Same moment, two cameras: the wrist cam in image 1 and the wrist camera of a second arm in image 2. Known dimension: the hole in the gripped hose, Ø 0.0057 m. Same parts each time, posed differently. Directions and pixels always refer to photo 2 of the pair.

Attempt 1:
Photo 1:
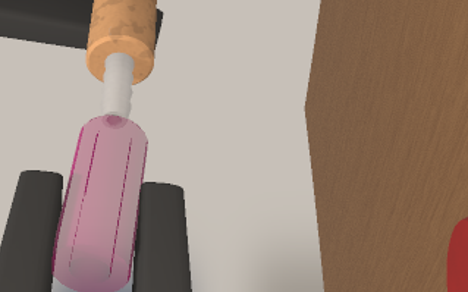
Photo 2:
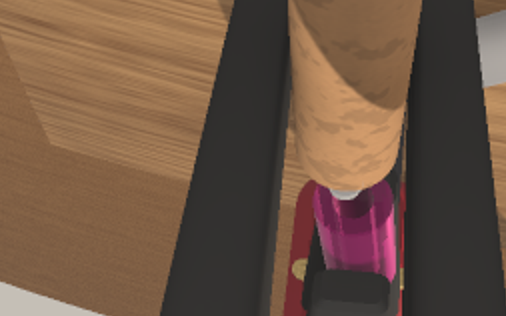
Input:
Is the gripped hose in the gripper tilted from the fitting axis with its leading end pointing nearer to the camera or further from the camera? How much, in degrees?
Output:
4° further
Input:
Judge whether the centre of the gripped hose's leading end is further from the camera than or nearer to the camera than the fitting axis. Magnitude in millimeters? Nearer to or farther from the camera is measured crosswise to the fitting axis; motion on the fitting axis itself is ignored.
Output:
0.1 mm further
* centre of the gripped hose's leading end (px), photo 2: (352, 199)
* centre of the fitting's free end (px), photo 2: (344, 185)

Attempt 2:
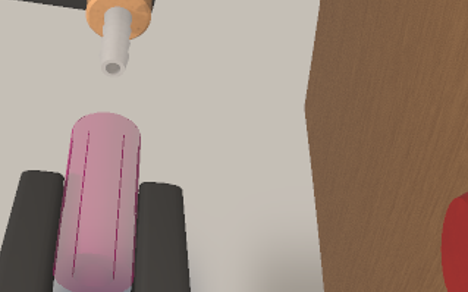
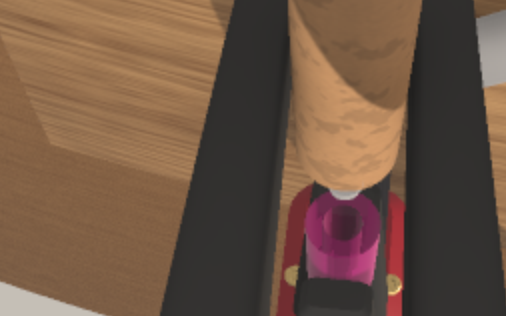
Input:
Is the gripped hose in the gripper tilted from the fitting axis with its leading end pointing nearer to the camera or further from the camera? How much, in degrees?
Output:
0°
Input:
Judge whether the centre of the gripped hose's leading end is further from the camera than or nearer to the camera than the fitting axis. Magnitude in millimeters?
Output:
0.0 mm
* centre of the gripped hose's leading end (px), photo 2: (343, 222)
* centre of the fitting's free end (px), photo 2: (344, 185)

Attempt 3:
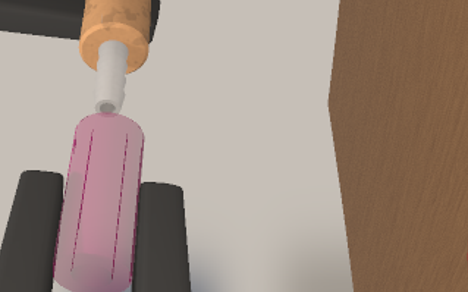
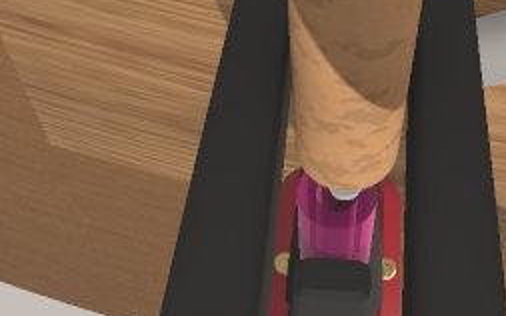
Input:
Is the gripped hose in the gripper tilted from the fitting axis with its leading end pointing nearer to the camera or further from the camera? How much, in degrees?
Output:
2° further
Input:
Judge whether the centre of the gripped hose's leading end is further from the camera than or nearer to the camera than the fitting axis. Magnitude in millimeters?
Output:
0.8 mm further
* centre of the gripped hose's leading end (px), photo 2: (337, 192)
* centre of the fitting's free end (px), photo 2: (344, 185)
